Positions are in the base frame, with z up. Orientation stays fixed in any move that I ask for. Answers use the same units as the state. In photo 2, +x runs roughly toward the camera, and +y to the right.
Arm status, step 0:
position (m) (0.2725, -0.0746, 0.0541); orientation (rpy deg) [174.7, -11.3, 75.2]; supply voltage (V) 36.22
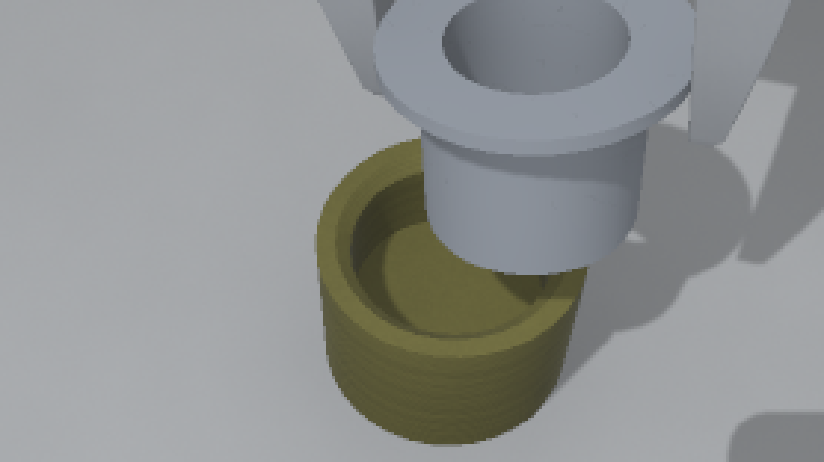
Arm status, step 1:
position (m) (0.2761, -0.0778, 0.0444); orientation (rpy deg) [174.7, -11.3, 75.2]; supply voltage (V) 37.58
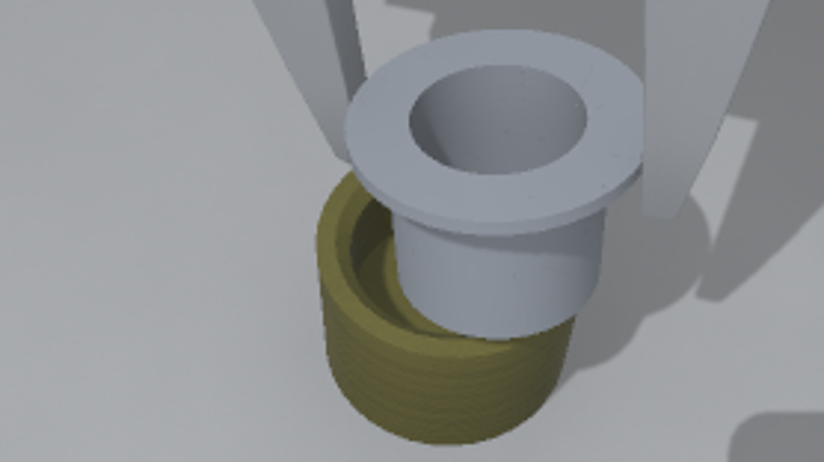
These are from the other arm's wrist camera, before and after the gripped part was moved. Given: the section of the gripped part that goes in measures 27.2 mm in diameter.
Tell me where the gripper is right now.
(0.2761, -0.0778, 0.0444)
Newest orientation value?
[174.7, -11.3, 75.2]
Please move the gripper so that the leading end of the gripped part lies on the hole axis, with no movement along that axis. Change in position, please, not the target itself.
(-0.0051, -0.0067, 0.0000)
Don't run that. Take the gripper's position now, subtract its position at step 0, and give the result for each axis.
(0.0036, -0.0032, -0.0097)
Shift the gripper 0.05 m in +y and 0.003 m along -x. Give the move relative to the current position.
(-0.0030, 0.0500, 0.0000)
